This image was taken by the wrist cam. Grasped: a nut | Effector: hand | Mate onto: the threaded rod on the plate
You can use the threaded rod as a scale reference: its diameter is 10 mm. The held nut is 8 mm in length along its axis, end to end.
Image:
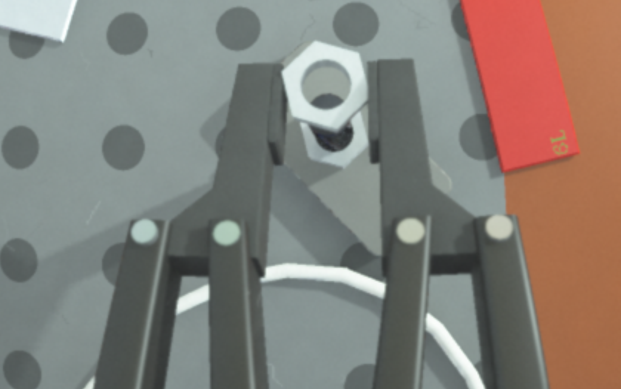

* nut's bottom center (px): (326, 90)
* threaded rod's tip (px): (327, 114)
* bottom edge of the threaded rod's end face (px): (327, 136)
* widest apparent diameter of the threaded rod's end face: 43 px
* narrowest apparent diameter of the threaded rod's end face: 43 px
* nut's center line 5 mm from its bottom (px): (326, 87)
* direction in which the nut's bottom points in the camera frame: [0.00, 0.21, 0.98]

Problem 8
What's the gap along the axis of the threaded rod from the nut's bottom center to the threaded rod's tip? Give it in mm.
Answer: Can't tell exactly from nearly end-on: about 2 to 18 mm. A look from the side would help.
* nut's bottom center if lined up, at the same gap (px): (326, 110)
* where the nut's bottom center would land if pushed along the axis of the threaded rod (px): (328, 95)

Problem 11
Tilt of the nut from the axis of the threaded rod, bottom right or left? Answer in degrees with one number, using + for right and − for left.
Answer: -2

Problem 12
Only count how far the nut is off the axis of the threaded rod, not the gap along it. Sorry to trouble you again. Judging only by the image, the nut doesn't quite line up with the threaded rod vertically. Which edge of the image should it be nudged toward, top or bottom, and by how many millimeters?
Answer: Bottom, 4 mm

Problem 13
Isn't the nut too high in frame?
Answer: Yes
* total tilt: 3 degrees
